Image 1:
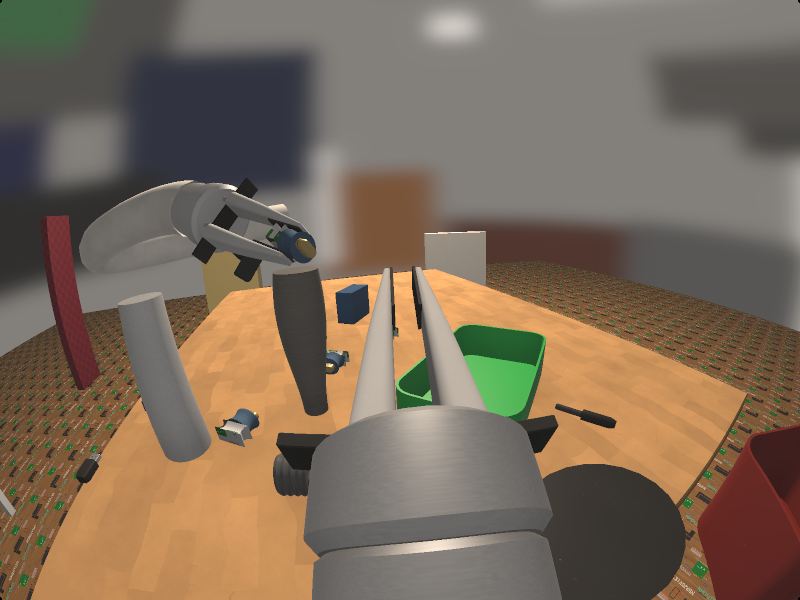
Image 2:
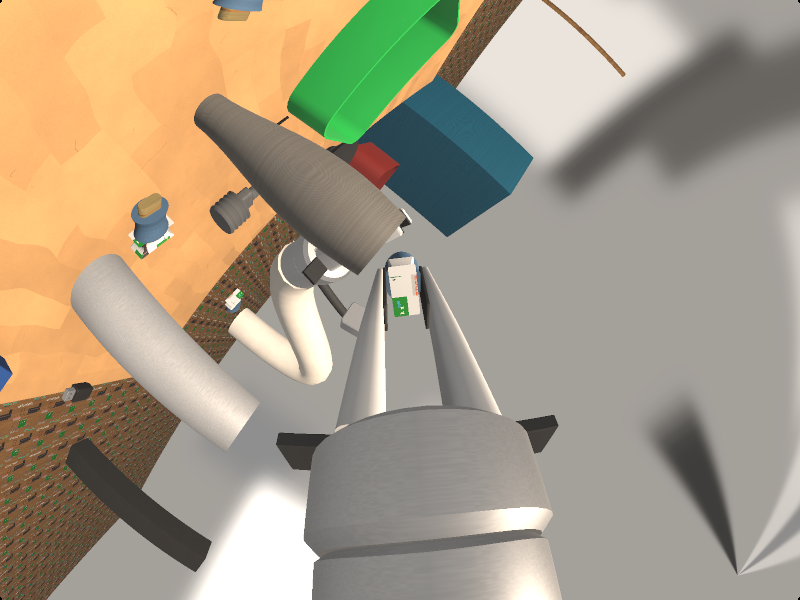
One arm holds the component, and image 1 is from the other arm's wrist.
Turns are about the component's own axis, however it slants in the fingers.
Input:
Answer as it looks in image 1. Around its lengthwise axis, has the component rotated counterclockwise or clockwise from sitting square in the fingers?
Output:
Clockwise
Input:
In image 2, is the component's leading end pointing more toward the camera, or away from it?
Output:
Away
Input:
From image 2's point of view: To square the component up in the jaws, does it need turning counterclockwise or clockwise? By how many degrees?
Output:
Clockwise, 5.0 degrees
